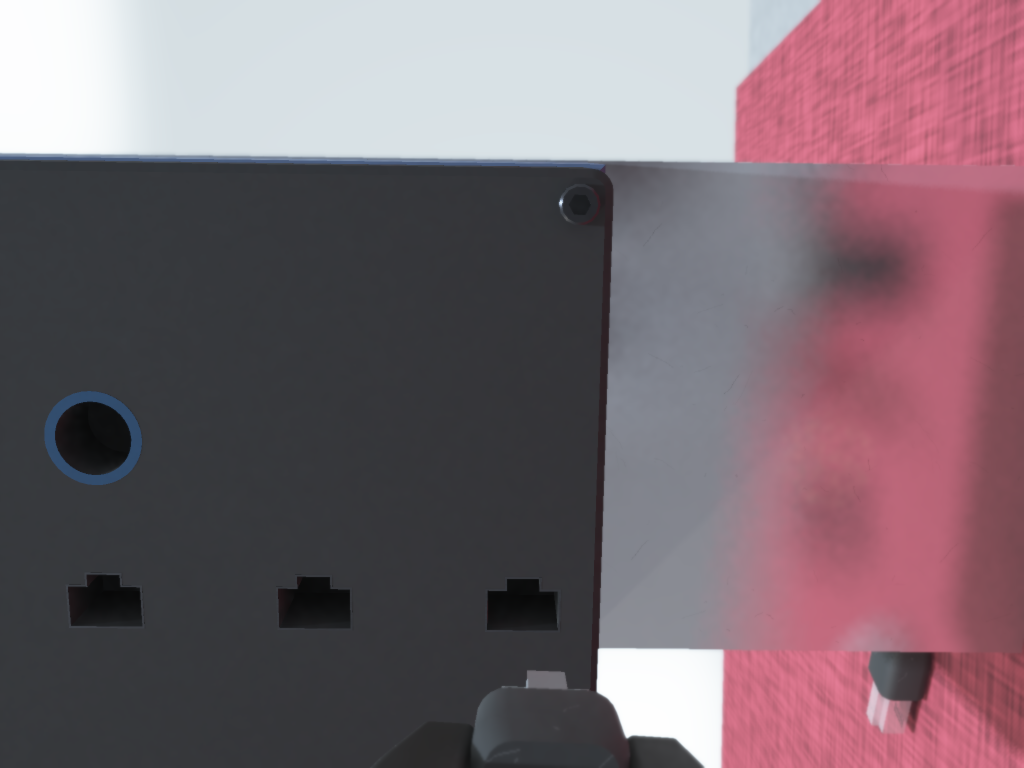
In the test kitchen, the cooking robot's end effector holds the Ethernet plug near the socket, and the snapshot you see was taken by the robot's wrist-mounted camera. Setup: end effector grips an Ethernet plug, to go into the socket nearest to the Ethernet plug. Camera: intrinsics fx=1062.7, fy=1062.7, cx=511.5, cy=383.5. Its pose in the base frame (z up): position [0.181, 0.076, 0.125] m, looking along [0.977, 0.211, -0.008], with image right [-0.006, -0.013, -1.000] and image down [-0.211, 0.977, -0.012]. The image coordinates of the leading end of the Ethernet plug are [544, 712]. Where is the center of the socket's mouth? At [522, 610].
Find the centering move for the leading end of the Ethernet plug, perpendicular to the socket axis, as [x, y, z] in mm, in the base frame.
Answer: [0.0, 3.3, 2.2]
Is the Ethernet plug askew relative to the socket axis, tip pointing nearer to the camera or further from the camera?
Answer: Further
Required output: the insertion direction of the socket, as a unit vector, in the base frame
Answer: [1.00, 0.00, 0.00]
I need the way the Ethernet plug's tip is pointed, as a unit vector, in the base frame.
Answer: [0.96, 0.26, -0.02]
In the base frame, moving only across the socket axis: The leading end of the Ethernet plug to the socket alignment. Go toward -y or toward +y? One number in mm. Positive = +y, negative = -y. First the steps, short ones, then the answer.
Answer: Move to the right ≈ -2.4 mm, along [0.00, -0.07, -1.00]
Move further from the camera ≈ 3.2 mm, along [0.00, 1.00, -0.07]
y: -2.4 × -0.07 + 3.2 × 1.0 = 3.4 mm
Answer: 3.4
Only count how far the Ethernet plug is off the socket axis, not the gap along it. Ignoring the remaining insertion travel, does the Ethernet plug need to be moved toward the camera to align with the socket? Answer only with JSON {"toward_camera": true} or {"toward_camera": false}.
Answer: {"toward_camera": false}
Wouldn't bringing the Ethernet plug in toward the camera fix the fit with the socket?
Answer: No
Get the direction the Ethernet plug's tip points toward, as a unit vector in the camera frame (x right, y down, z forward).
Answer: [0.01, 0.05, 1.00]
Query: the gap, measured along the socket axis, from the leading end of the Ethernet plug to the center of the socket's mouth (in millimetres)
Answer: 39.7 mm
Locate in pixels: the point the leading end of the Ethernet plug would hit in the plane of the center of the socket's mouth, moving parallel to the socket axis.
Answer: [536, 592]
